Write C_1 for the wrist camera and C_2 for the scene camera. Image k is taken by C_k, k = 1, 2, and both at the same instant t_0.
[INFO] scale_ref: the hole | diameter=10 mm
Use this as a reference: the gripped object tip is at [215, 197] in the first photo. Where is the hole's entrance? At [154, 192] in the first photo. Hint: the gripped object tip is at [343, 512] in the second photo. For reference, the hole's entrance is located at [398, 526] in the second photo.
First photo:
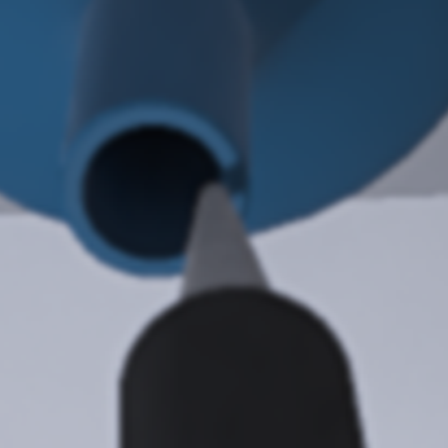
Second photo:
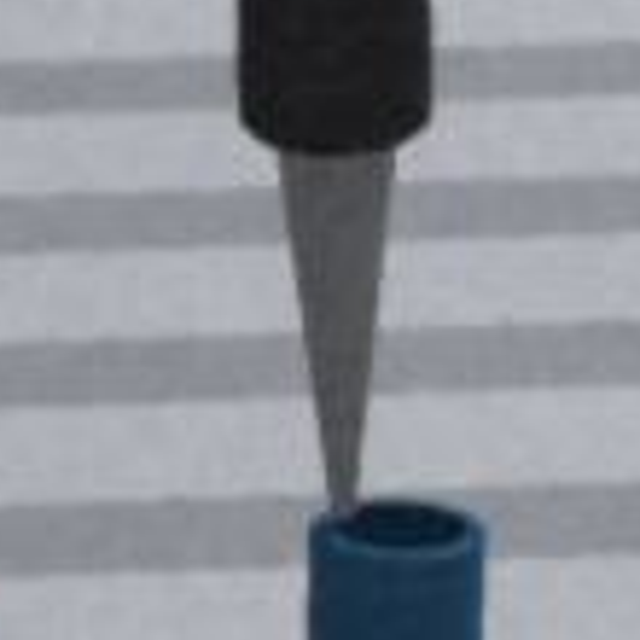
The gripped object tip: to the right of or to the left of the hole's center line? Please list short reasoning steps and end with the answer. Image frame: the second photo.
Tip at [343, 512], hole at [398, 526]
Gap along the axis ≈ 1.2 mm
Pushed straight in, it lands at [342, 528]
Its miss has a component of 55.6 px left
Scale that way ≈ 13.77 px/mm
Offset = 55.6 / 13.77 = 4.0 mm
Answer: Left
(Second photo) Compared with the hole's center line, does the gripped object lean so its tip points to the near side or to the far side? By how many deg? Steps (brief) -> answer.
If it were straight, the gripped object would be seen about 70° from end-on
It's seen about 70° from end-on
Its rear end leans 70 - 70 = 0°
Answer: 0 degrees
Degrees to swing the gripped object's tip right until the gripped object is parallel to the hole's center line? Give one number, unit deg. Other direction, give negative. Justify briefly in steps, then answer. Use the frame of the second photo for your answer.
Tip at [343, 512]
30 mm back along its center line: [335, 122]
If it were straight, that would be at [357, 121]
The difference has a component of 21.5 px left
At about 14.0 px/mm, that's 21.5 / 14.0 = 1.5 mm
Its rear end leans asin(1.5 / 30) = 3° that way, so its tip points right
Answer: -3
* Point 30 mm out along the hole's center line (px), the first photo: [139, 385]
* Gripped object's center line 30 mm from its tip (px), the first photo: [235, 392]
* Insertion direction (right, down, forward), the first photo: [0.03, -0.44, 0.90]
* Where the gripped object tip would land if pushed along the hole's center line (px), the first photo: [215, 191]
